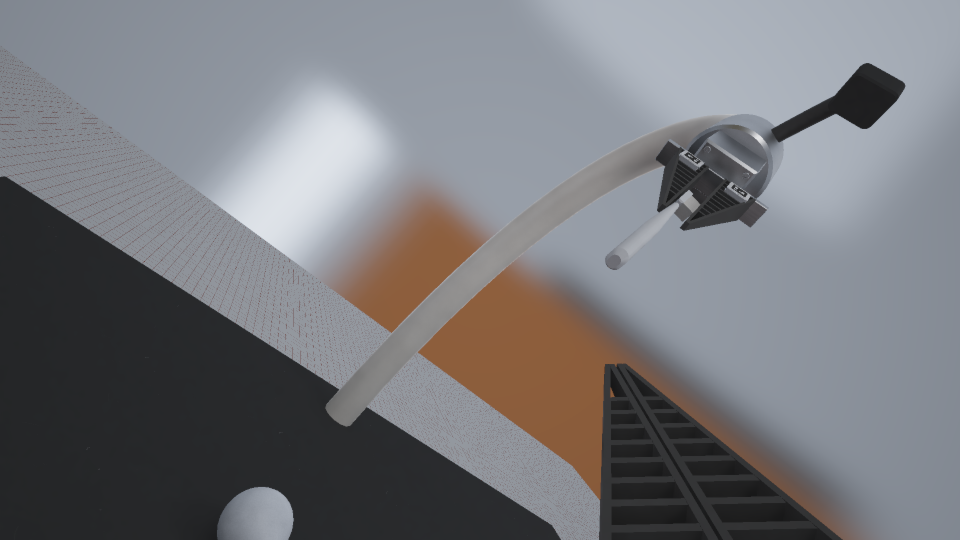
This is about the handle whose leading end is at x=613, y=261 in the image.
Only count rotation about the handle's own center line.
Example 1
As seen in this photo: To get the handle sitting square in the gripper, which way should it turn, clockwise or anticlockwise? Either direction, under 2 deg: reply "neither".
Anticlockwise

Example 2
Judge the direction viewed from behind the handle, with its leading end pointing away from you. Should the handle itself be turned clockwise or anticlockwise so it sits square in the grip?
Clockwise

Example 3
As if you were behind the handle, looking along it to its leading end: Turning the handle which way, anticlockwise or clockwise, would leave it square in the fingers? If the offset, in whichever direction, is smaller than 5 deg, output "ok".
Clockwise

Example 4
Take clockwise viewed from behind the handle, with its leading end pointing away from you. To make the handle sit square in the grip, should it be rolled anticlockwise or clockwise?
Clockwise
